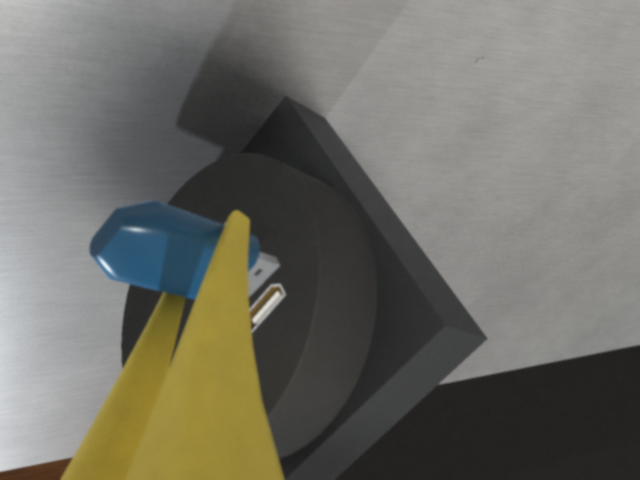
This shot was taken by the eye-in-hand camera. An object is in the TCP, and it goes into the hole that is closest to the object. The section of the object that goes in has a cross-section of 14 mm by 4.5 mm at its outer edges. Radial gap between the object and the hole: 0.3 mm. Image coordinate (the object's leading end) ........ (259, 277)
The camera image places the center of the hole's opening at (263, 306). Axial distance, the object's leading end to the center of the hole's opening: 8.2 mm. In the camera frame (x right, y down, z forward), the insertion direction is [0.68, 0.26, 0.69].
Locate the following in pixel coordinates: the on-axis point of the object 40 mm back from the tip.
(120, 236)
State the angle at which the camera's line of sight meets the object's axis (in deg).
47 degrees
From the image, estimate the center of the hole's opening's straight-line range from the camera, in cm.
17.4 cm
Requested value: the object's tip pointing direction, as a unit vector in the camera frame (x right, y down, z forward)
[0.64, 0.25, 0.72]
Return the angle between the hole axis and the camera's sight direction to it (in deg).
49 degrees
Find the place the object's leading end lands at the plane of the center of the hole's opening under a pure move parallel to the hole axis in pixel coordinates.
(283, 284)
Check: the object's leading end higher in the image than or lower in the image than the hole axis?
Higher
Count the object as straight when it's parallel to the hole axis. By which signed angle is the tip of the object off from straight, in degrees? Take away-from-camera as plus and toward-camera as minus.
+3°
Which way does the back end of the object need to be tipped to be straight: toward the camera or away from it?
The back end needs to be tipped away from the camera.
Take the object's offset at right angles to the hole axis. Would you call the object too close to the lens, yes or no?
Yes
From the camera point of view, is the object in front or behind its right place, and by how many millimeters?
In front, 5.1 mm
